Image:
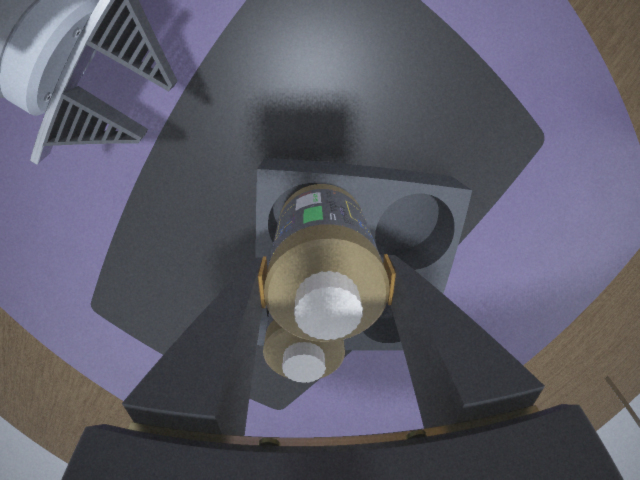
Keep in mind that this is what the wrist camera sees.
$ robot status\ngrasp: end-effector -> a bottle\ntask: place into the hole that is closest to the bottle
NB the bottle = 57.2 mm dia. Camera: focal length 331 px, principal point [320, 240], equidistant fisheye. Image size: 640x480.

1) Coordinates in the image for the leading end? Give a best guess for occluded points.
[321, 223]
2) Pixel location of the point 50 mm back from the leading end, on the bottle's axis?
[324, 259]
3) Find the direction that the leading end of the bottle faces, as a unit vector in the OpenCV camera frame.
[-0.03, -0.43, 0.90]
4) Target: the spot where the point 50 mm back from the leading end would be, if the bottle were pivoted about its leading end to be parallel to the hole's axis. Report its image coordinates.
[324, 259]
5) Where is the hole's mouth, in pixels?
[312, 225]
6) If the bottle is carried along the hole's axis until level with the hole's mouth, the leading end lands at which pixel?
[321, 220]
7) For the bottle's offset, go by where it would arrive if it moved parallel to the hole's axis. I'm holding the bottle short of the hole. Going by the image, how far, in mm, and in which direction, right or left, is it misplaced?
6 mm, right
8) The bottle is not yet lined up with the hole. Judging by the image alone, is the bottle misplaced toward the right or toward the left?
Toward the right
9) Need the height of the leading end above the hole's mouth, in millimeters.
7 mm
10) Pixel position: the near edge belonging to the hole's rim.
[309, 183]
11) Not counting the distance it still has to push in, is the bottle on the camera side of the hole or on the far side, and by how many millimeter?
On the camera side, 4 mm.
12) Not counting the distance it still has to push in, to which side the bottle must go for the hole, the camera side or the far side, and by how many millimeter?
To the far side, 4 mm.
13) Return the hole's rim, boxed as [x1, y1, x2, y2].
[268, 183, 356, 264]
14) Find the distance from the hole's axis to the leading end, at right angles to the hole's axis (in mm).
8 mm
